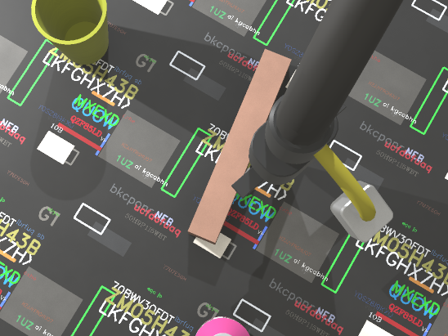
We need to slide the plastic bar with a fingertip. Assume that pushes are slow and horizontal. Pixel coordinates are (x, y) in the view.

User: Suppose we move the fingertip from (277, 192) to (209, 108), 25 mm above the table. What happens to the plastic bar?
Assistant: It slides, and turns clockwise by about 25° (seen from above).
